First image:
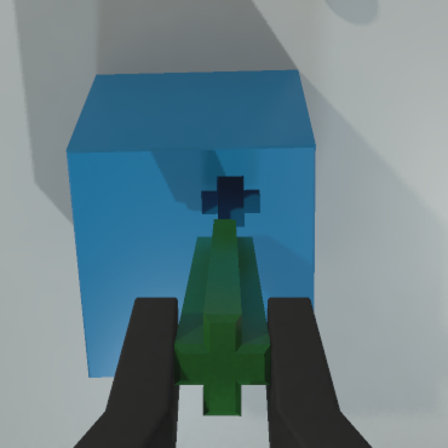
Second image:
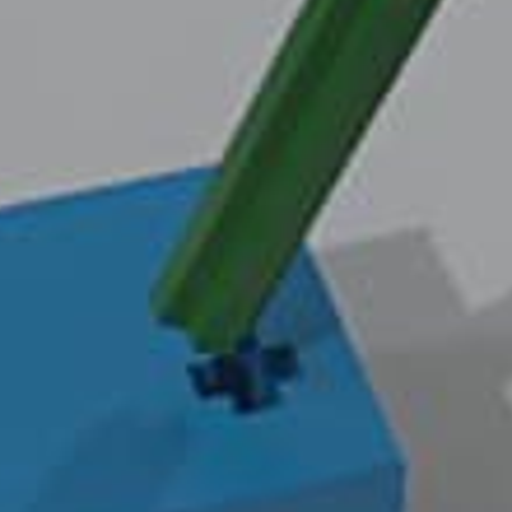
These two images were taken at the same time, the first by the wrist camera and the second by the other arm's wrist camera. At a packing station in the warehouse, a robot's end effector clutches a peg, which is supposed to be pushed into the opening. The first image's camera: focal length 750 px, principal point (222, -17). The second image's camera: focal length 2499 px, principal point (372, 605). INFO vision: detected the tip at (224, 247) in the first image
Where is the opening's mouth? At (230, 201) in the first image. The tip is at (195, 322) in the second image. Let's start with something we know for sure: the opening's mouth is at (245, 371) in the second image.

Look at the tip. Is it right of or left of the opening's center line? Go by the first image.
Left
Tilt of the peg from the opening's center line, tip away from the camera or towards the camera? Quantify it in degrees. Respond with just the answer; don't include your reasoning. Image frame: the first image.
Away, 25°
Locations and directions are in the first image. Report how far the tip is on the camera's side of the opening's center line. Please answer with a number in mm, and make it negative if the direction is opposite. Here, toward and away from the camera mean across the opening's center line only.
-6.3
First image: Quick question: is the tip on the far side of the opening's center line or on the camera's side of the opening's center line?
Far side
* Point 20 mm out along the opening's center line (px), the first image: (231, 252)
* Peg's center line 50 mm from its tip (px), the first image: (223, 305)
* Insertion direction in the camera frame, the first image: [0.00, -0.29, 0.96]
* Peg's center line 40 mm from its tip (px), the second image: (326, 84)
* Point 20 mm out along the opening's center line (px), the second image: (244, 264)
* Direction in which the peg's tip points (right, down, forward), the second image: [-0.44, 0.64, 0.63]
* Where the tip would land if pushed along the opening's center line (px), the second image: (196, 372)
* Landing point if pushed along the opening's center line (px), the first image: (224, 223)
